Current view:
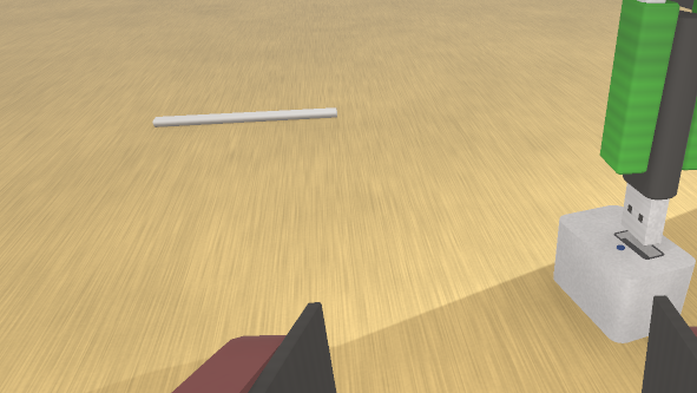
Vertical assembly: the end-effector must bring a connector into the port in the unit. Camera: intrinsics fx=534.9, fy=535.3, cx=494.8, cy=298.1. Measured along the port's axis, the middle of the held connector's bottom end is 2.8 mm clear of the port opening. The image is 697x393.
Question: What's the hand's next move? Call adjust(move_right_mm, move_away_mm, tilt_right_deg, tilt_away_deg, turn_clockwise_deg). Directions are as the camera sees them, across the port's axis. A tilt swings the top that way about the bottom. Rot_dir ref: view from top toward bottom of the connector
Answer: adjust(0.1, 0.1, 2, -2, -9)
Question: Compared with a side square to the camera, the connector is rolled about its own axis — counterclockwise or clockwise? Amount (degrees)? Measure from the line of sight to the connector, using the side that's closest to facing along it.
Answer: Counterclockwise, 32.3°
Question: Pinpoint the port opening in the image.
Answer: (638, 244)
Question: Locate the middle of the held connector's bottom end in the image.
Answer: (640, 234)
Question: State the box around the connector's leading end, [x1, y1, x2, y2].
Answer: [620, 222, 661, 246]
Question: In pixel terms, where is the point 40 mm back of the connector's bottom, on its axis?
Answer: (670, 54)
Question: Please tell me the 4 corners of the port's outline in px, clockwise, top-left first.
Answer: (615, 234), (631, 230), (662, 254), (645, 258)
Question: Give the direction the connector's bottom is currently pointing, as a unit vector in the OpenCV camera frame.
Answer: [0.00, 0.83, 0.56]
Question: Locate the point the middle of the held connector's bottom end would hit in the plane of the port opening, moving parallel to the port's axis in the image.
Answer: (638, 244)
